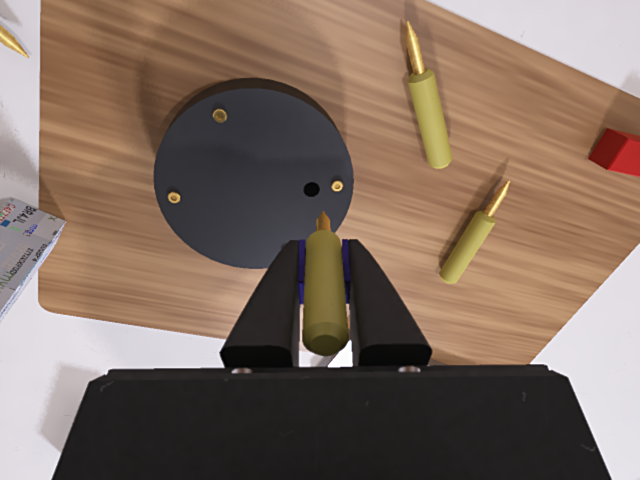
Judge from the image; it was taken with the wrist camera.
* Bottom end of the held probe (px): [322, 211]
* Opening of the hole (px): [311, 189]
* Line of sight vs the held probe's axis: 28 degrees
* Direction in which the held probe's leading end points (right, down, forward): [0.01, -0.54, 0.84]
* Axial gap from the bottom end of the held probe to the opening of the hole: 35 mm
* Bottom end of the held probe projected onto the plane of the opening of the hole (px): [311, 172]
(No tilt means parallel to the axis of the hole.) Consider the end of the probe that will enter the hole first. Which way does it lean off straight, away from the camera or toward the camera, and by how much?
Away from the camera, 3°
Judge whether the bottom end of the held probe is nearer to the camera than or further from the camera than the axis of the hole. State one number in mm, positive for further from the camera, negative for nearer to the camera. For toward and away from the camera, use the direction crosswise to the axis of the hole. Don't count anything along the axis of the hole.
-8
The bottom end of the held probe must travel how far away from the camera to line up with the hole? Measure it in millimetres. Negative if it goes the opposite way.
+8
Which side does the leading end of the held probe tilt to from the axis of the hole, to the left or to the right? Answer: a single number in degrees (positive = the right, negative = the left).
+7
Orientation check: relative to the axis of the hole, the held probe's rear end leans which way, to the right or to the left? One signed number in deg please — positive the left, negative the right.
+7
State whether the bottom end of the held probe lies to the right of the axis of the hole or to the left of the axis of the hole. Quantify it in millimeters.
Right, 2 mm
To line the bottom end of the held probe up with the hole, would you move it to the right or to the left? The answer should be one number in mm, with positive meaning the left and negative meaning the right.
+2
